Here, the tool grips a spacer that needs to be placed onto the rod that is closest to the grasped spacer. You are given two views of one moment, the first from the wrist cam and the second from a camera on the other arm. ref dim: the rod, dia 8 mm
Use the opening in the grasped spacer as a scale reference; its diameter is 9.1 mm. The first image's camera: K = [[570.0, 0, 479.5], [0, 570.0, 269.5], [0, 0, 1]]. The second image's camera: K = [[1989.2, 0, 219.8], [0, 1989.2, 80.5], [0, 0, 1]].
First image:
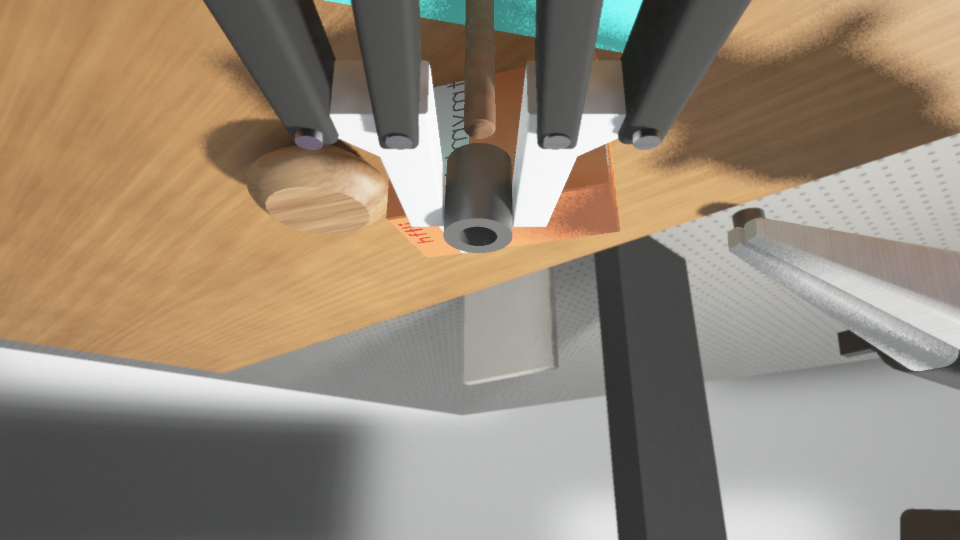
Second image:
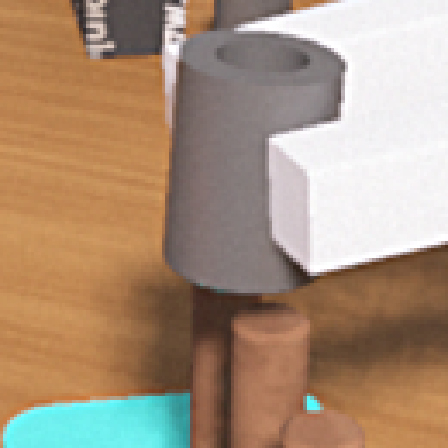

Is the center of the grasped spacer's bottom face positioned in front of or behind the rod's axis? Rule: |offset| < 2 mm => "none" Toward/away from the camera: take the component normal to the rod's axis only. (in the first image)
behind

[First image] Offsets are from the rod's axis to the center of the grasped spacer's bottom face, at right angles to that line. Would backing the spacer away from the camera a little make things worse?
Yes

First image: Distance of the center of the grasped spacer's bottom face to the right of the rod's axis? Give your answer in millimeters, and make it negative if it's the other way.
0

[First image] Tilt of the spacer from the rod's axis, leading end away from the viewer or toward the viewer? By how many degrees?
4° away

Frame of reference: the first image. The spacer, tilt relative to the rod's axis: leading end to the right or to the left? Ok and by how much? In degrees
1° right

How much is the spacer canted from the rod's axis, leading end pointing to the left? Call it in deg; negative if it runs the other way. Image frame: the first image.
-1
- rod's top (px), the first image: [479, 131]
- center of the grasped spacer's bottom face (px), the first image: [479, 163]
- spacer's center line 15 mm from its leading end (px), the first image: [478, 213]
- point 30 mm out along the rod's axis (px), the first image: [479, 239]
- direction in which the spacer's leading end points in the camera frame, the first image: [0.02, -0.89, 0.45]
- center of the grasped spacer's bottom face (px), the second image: [243, 259]
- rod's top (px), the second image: [271, 317]
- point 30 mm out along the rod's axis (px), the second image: [280, 41]
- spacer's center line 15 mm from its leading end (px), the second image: [256, 118]
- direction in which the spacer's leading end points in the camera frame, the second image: [-0.08, 0.94, 0.34]
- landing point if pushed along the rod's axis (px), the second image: [241, 323]
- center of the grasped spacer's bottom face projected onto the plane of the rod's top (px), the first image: [479, 138]

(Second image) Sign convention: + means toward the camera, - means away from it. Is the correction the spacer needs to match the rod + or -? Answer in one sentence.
The correction is -.

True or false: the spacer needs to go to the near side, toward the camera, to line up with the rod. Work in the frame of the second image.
False
